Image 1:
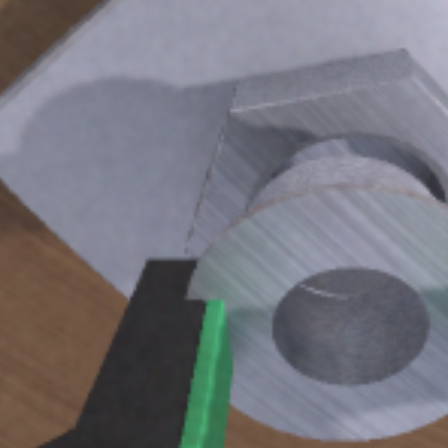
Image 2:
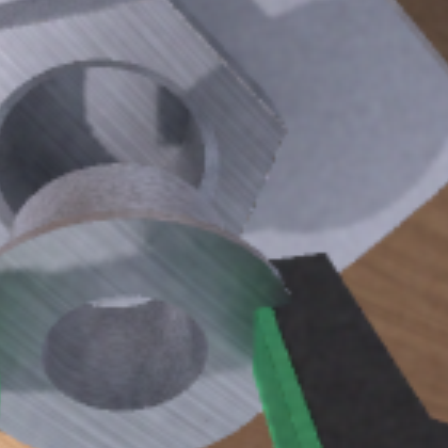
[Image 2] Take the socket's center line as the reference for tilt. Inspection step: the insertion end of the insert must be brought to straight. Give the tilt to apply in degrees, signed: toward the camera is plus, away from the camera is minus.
-3°
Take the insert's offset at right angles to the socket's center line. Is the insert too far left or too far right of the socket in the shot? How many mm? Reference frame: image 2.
Right, 1.8 mm
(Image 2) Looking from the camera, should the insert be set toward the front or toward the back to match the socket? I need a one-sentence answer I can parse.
It should be set toward the front.
